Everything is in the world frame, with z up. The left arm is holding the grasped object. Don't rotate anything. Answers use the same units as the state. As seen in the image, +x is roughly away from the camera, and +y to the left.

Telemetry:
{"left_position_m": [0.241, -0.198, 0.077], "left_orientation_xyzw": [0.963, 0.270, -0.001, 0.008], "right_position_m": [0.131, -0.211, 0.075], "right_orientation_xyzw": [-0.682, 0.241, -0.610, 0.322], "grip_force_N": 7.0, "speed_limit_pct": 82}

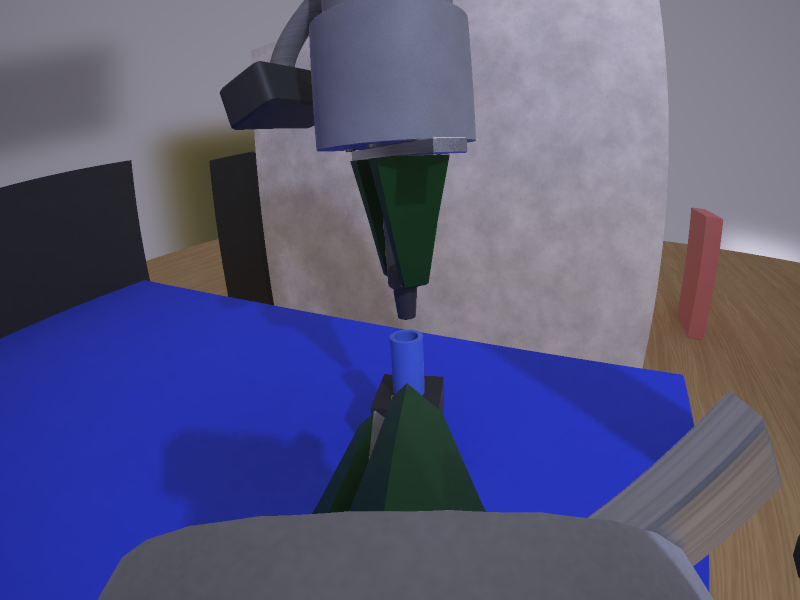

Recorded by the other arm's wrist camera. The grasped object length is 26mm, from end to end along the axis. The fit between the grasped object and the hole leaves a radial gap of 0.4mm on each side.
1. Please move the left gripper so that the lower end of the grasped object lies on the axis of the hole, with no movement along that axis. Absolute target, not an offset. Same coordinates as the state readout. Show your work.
Now at [0.241, -0.198, 0.077]
Move by [0.000, 0.001, 0.000]
x: 0.241 + 0.000 = 0.241
y: -0.198 + 0.001 = -0.197
z: 0.077 + 0.000 = 0.077
So: [0.241, -0.197, 0.077]

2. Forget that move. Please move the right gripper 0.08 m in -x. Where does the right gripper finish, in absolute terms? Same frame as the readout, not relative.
[0.051, -0.211, 0.075]
